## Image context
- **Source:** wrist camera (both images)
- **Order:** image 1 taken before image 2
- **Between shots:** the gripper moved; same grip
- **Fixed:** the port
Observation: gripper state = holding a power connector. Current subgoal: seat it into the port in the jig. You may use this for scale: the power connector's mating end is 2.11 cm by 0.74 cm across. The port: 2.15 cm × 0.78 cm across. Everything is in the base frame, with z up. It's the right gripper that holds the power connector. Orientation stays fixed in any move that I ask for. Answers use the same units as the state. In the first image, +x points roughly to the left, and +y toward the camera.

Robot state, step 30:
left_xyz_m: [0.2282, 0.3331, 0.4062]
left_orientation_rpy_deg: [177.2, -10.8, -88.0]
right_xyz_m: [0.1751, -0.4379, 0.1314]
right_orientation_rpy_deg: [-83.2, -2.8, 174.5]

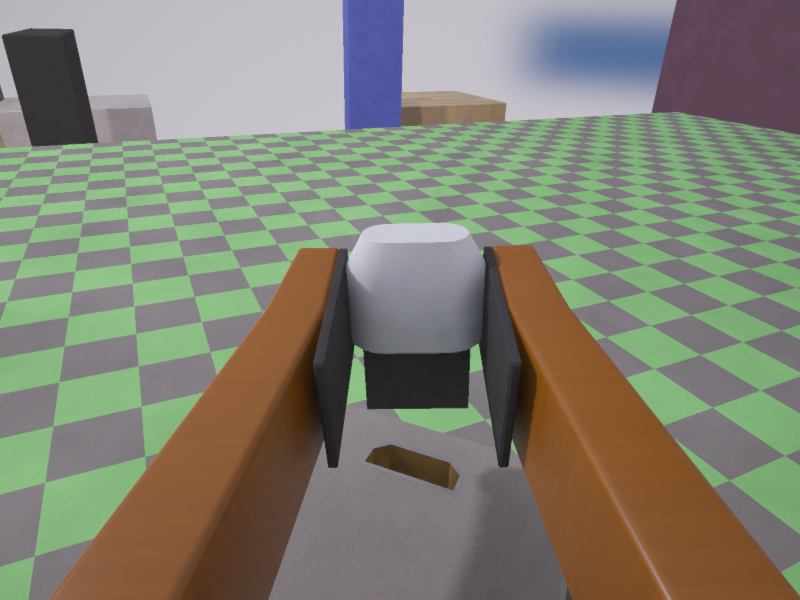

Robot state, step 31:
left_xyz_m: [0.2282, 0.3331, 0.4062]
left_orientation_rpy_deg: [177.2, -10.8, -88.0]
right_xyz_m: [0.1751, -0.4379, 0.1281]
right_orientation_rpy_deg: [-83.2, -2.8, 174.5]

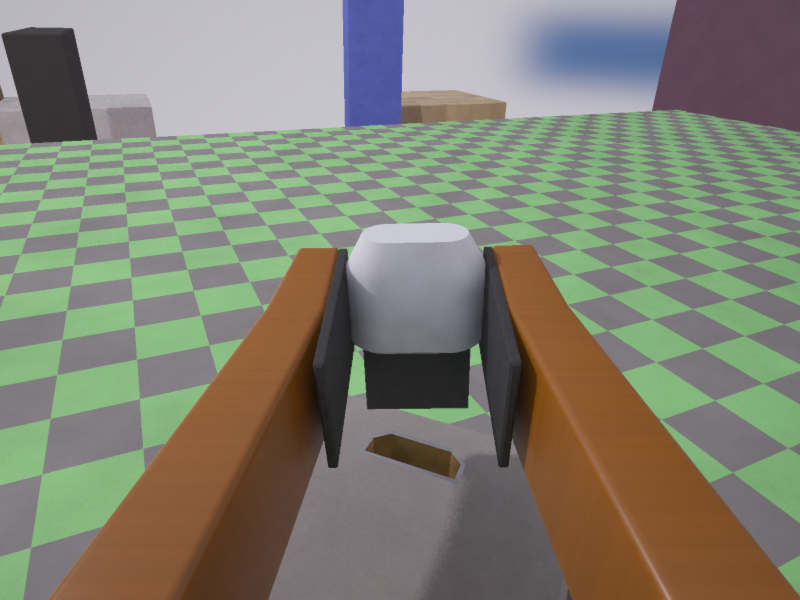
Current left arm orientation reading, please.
[177.2, -10.8, -88.0]
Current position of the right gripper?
[0.1751, -0.4379, 0.1281]
